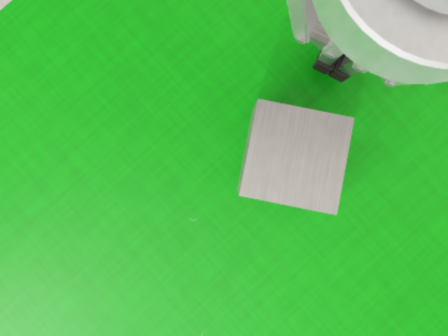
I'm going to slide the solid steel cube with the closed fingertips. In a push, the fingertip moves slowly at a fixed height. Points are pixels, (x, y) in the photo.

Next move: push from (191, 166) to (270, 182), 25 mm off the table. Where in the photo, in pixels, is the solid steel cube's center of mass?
(290, 156)

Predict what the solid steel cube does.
It slides, and turns counterclockwise by about 25° (seen from above).
